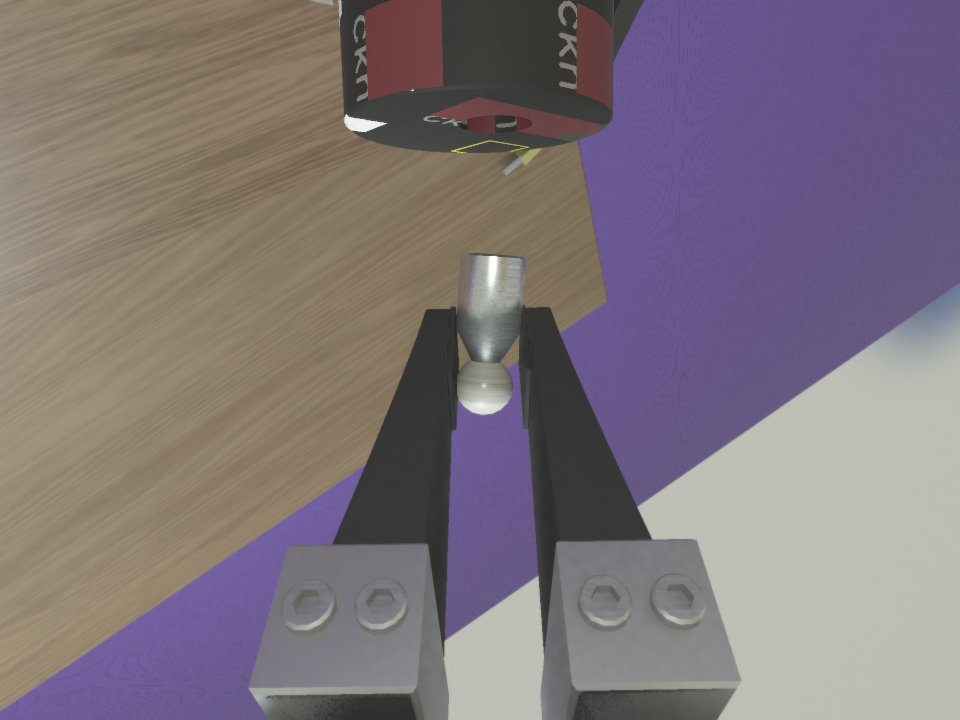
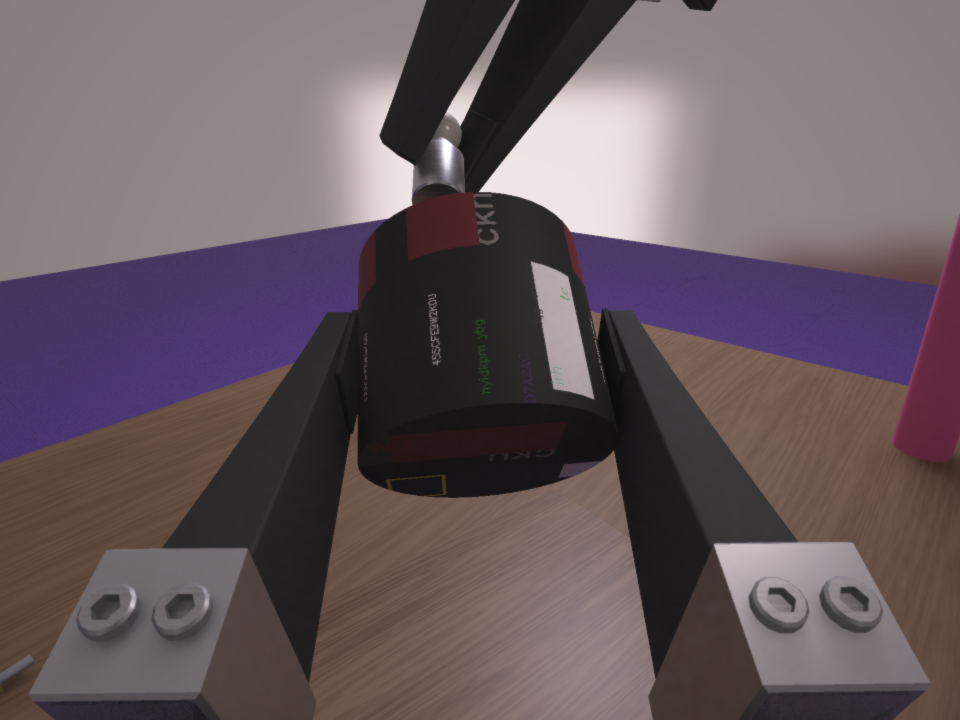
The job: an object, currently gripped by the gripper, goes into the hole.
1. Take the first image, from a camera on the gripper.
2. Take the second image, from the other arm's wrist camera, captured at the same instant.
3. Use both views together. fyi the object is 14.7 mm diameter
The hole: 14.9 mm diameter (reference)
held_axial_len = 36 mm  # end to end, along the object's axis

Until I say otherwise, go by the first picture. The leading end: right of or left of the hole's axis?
left

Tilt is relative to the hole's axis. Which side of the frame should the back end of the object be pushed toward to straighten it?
Right

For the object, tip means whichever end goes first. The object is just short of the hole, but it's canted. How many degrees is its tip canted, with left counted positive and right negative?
-5°

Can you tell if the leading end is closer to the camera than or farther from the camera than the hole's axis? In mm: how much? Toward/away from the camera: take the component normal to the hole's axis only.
farther, 8.4 mm

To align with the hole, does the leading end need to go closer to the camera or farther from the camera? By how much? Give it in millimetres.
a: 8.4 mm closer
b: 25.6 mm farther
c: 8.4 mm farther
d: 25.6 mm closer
a

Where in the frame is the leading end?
[493, 255]

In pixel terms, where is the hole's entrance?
[495, 124]

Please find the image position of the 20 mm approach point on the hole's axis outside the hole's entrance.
[497, 225]

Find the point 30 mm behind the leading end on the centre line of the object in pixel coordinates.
[483, 388]

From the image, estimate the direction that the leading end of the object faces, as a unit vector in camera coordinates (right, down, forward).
[0.07, -0.99, -0.13]

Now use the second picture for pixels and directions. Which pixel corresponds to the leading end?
[438, 202]

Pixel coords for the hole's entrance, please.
[464, 259]

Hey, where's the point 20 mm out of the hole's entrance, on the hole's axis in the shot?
[457, 199]

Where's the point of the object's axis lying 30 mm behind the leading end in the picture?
[439, 133]

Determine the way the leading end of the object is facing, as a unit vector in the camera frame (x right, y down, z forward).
[0.03, 0.84, -0.54]

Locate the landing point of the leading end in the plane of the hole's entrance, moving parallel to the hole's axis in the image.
[444, 278]

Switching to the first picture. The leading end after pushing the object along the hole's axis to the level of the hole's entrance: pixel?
[491, 134]
